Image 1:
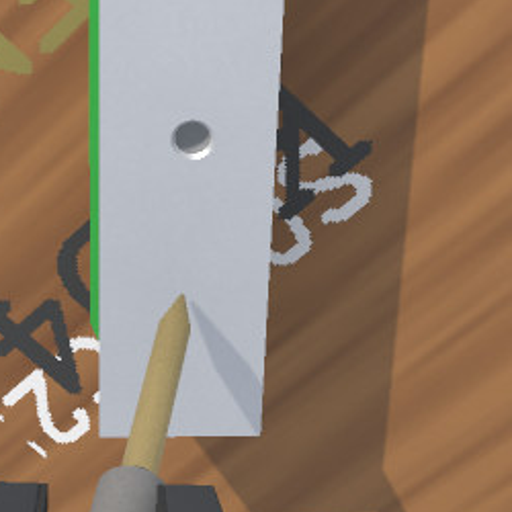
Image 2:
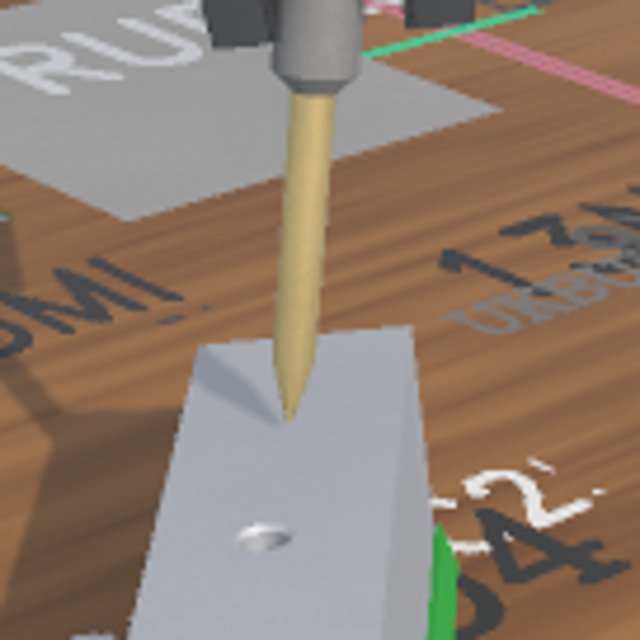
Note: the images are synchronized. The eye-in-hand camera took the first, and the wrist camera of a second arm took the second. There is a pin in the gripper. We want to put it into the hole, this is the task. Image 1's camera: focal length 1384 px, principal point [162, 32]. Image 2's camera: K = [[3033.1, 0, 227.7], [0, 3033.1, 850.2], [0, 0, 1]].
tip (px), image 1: [182, 295]
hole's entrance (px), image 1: [192, 139]
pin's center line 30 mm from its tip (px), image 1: [142, 457]
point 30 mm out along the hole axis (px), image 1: [203, 261]
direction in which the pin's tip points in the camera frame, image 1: [0.17, -0.48, 0.86]
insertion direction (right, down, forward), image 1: [-0.02, -0.39, 0.92]
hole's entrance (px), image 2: [263, 537]
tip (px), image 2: [289, 421]
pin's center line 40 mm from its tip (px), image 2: [318, 24]
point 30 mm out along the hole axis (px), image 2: [220, 243]
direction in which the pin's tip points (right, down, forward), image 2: [-0.06, 0.89, 0.45]
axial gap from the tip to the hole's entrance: 1 mm
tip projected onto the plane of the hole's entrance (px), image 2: [290, 432]
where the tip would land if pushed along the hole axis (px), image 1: [182, 290]
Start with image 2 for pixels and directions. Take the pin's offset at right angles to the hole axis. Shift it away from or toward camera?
Toward
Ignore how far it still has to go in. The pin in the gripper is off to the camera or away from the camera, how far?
Away from the camera, 23 mm.
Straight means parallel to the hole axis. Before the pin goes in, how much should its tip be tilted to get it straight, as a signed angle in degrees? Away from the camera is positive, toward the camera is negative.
+5°
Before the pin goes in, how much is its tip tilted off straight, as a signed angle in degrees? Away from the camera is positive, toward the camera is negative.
-5°
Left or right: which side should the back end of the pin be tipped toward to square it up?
Left
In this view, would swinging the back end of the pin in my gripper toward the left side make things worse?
No
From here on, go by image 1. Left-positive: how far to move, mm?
-3 mm
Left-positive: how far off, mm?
3 mm
